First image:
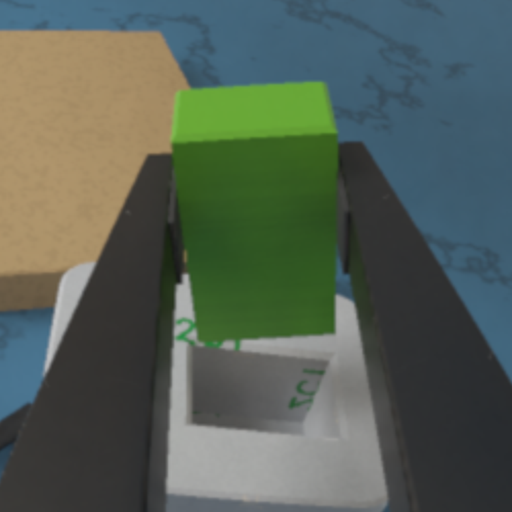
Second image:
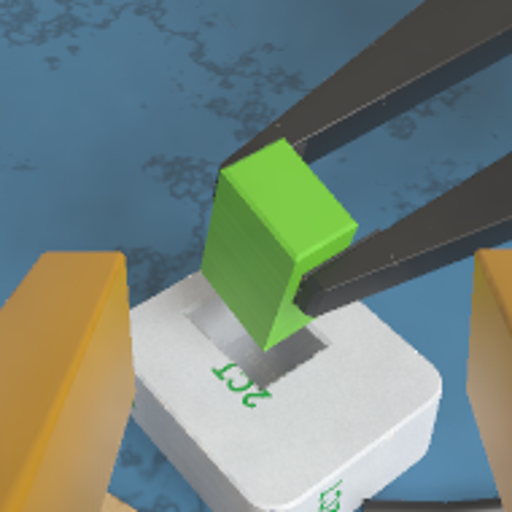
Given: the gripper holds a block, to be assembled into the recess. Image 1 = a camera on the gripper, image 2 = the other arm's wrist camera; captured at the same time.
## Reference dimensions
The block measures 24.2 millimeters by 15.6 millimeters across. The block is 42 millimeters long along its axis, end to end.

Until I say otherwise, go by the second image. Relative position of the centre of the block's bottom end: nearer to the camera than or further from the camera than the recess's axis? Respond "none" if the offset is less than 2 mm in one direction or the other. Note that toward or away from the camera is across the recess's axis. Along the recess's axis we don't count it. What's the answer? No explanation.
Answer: Nearer
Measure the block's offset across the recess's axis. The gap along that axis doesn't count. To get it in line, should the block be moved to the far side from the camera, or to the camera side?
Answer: To the far side from the camera, 5.0 mm.
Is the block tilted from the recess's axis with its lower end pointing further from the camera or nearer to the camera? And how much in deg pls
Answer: 13° further
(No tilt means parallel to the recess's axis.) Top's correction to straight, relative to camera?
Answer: 13° away from the camera.
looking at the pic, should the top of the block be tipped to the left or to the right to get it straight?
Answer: left
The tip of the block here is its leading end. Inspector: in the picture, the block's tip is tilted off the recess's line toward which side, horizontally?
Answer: Left
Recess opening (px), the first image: [266, 387]
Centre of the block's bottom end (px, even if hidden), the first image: [264, 312]
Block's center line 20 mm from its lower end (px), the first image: [259, 224]
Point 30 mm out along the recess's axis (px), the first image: [305, 275]
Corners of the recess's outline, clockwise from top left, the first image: [192, 340], [331, 356], [342, 435], [192, 420]
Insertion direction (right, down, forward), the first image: [-0.22, 0.76, 0.61]
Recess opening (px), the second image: [256, 327]
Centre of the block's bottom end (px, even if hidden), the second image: [258, 296]
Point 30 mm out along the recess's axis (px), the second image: [256, 242]
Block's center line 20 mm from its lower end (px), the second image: [271, 252]
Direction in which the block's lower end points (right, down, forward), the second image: [-0.18, 0.50, 0.85]
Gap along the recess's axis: 17.5 mm
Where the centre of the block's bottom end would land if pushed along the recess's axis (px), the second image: [257, 343]
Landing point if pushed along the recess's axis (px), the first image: [244, 374]
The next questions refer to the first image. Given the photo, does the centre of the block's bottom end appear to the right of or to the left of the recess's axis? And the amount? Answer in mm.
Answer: 4.7 mm left
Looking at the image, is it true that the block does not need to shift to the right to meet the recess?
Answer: No
